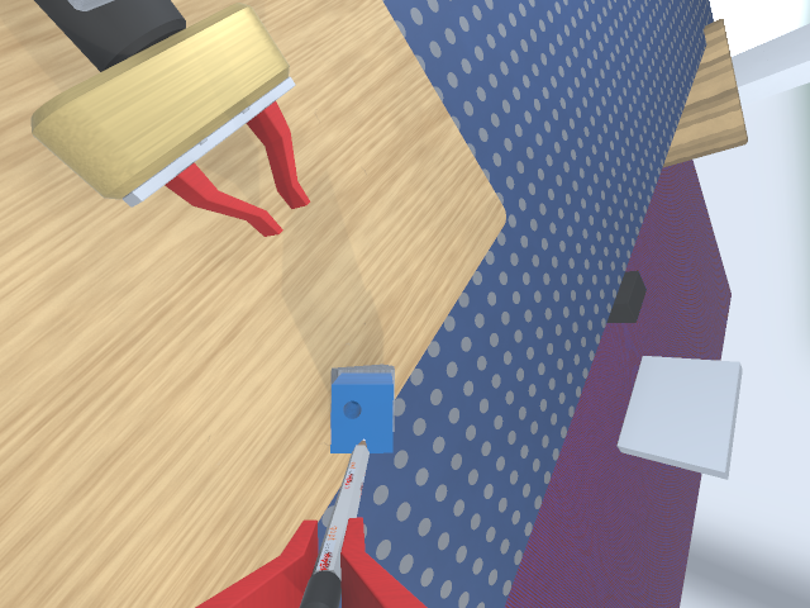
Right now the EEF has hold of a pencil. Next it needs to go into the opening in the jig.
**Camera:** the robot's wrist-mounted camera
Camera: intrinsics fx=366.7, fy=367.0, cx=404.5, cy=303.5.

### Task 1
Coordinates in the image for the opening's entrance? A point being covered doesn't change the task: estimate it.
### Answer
[352, 410]
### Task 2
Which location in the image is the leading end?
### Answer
[364, 439]
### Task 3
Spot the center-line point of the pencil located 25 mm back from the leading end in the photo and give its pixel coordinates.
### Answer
[359, 456]
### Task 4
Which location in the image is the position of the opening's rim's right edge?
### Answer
[361, 409]
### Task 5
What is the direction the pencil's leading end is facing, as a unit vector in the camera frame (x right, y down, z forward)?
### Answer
[-0.02, 0.03, 1.00]
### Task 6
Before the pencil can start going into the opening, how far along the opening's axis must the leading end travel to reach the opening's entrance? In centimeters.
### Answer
Can't tell exactly when looking along the axis: probably 1.3 to 3.8 cm. A look from the side would help.
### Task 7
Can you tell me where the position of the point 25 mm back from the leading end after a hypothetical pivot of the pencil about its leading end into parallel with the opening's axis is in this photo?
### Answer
[361, 455]
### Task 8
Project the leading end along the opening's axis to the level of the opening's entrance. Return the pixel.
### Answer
[365, 429]
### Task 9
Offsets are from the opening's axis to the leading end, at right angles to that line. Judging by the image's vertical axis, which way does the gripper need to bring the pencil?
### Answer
Up
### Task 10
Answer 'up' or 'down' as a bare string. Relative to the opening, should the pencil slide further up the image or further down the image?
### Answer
up
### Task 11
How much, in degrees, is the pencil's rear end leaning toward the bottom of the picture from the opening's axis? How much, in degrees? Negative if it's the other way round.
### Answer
1
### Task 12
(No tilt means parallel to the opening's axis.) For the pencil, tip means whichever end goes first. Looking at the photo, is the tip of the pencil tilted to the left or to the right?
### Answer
To the right.
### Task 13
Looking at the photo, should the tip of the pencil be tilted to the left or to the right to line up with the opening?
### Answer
To the left.
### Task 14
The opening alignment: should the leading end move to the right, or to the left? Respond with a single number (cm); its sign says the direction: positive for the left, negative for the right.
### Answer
0.8
